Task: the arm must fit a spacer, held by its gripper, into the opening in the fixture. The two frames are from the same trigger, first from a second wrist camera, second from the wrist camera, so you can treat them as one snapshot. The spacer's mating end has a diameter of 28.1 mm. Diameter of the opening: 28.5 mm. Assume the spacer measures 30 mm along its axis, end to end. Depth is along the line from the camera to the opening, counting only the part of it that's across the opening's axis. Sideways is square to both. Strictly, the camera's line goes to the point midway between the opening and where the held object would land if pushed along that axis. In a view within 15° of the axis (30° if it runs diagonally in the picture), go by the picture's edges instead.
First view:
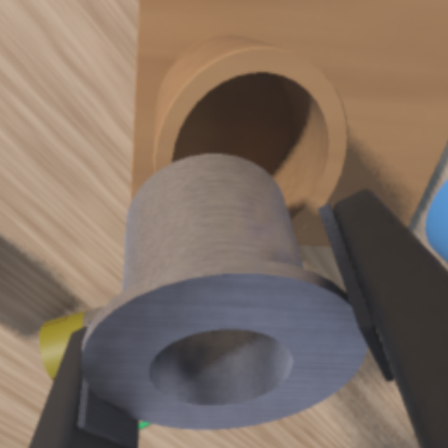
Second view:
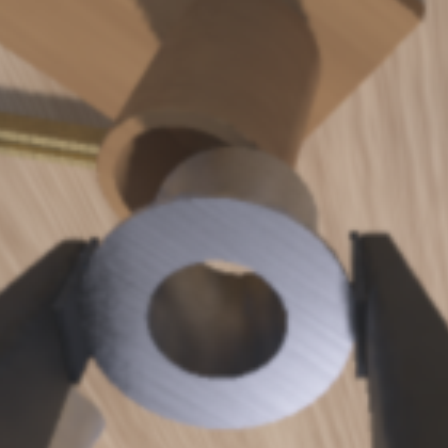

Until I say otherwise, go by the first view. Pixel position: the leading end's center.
(205, 229)
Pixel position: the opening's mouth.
(249, 164)
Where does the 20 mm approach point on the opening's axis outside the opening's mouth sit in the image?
(271, 202)
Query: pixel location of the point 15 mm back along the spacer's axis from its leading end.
(211, 292)
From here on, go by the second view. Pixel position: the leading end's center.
(236, 223)
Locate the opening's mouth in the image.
(189, 190)
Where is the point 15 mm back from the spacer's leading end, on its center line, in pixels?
(228, 268)
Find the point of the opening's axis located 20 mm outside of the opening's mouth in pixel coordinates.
(156, 266)
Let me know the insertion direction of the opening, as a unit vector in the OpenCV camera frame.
[0.15, -0.66, 0.74]
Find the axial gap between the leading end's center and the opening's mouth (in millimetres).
10.2
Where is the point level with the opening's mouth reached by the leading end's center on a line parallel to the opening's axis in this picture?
(249, 186)
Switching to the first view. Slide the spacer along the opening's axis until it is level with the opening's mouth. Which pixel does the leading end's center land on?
(200, 209)
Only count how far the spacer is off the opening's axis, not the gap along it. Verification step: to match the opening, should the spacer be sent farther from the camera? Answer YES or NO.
NO
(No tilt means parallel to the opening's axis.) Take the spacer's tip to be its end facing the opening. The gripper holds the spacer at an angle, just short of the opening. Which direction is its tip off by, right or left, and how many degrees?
Right, 7 degrees
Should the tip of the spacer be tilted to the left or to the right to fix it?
The tip should be tilted to the left.
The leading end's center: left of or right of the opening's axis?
Left
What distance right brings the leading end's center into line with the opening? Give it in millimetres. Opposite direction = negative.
11.1
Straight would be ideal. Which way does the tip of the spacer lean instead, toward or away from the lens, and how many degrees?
Toward the lens, 16°
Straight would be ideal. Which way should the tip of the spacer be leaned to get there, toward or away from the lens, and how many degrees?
Away from the lens, 16°
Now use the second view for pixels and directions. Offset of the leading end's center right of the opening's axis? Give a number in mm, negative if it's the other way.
9.9
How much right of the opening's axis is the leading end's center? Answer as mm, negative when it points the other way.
9.9
